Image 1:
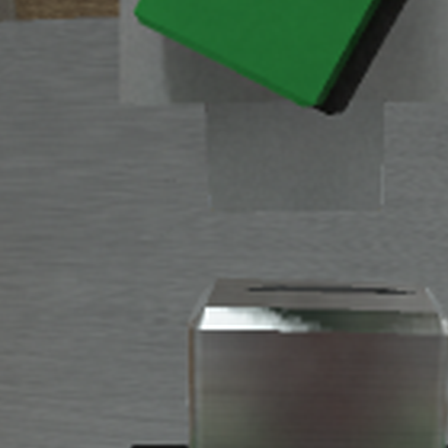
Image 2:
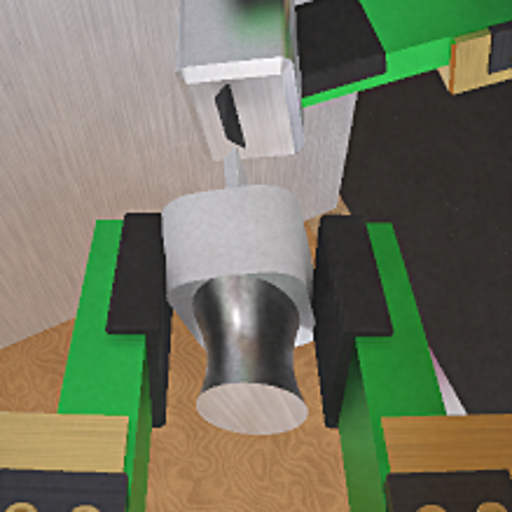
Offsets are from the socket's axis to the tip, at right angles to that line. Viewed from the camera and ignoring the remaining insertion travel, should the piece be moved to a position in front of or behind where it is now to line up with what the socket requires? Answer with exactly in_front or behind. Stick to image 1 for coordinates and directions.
behind

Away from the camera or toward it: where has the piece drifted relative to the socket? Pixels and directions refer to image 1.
Toward it

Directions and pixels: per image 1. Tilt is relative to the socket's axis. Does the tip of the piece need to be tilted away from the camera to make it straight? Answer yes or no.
no

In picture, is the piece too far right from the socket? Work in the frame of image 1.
No

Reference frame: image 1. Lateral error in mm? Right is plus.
-4.9 mm

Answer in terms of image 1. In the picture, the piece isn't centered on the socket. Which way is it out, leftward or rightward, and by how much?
Leftward, 4.9 mm
